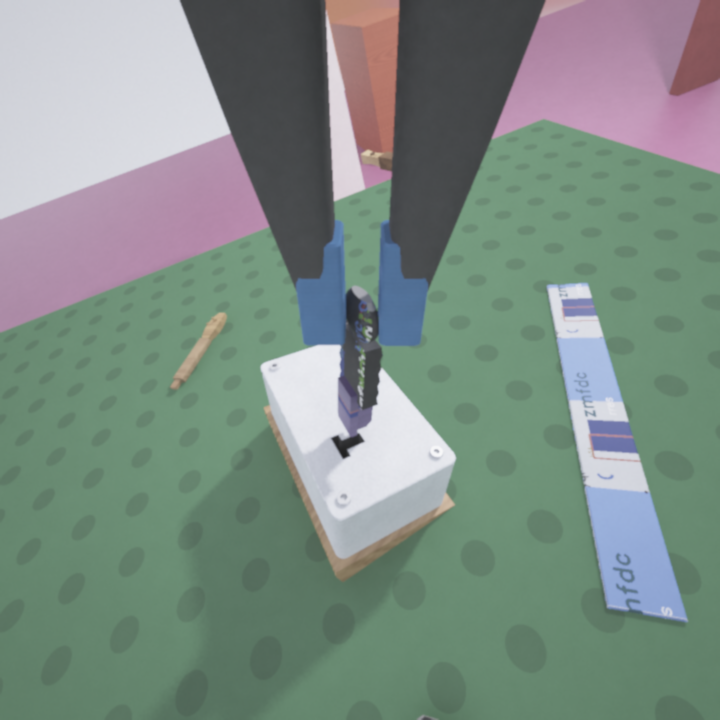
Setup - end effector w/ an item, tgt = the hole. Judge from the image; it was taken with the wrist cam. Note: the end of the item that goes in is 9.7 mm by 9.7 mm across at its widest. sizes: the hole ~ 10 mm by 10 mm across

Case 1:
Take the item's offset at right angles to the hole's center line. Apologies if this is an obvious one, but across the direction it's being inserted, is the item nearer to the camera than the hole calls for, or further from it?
further
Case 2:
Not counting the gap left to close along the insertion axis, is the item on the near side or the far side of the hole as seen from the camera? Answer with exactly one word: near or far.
far
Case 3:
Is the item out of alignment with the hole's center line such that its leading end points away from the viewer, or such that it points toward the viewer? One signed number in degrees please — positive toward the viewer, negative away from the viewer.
2
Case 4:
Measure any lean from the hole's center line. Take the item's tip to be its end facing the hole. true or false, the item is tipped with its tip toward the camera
true
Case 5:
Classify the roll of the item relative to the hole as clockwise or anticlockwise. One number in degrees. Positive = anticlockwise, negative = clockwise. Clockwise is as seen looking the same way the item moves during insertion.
-2
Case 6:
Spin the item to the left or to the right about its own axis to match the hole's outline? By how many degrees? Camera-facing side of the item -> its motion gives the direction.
Right, 2°
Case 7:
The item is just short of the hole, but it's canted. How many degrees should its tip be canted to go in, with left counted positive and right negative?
-2°
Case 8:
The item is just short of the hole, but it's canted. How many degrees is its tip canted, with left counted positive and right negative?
+2°
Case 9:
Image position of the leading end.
(356, 426)
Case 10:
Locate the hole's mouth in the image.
(349, 442)
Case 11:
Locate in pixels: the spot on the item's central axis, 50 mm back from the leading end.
(361, 302)
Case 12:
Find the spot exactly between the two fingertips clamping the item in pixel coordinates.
(361, 330)
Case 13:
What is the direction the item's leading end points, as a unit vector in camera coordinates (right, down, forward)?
[-0.03, 0.77, 0.64]
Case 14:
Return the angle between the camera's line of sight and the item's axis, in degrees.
40°
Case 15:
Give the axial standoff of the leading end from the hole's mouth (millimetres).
3.0 mm
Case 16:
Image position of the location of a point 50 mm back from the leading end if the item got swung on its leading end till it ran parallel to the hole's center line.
(354, 305)
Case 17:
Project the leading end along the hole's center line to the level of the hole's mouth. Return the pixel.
(356, 432)
